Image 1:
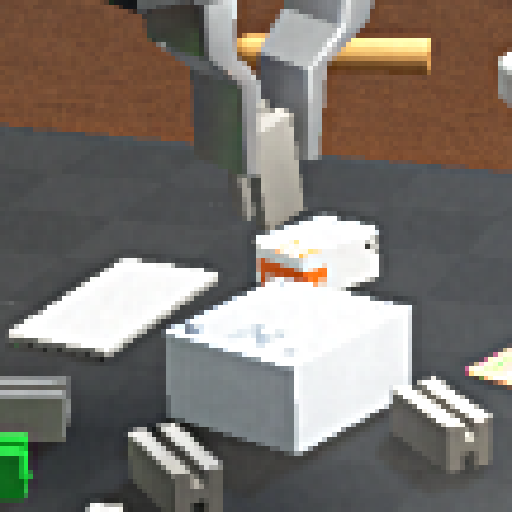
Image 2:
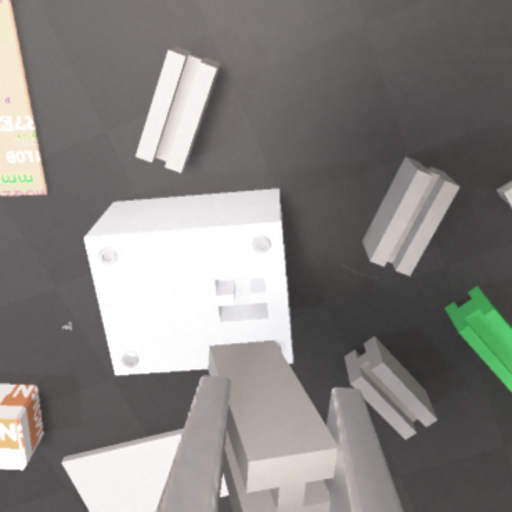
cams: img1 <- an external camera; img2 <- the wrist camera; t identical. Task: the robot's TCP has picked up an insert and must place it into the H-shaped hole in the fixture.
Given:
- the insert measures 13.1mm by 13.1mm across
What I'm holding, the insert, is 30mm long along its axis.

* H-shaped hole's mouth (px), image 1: (257, 335)
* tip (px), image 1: (269, 211)
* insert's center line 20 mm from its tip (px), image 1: (259, 149)
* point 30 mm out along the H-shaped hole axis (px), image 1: (254, 230)
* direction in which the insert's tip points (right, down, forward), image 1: [0.12, 0.77, 0.63]
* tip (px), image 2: (240, 373)
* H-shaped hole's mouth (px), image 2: (241, 299)
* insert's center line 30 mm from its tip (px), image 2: (290, 494)
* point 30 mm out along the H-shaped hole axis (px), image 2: (233, 377)
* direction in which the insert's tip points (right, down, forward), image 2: [-0.28, -0.17, 0.94]
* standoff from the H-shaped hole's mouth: 38 mm
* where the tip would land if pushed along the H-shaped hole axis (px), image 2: (248, 275)
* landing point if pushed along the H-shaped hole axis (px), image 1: (273, 343)
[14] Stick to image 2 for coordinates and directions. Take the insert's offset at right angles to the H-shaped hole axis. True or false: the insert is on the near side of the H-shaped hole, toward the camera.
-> True
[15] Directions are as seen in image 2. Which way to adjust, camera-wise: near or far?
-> Far.
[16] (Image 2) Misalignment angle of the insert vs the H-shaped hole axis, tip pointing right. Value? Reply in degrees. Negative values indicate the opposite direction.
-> -16
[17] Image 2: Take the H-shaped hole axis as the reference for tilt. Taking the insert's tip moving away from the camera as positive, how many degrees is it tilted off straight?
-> 10°
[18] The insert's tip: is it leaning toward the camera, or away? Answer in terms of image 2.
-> away
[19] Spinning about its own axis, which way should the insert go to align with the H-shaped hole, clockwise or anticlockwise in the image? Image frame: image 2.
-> It should go anticlockwise.
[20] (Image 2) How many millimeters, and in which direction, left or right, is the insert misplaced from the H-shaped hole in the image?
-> 1 mm, right
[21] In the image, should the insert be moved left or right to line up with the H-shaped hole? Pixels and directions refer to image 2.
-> Left
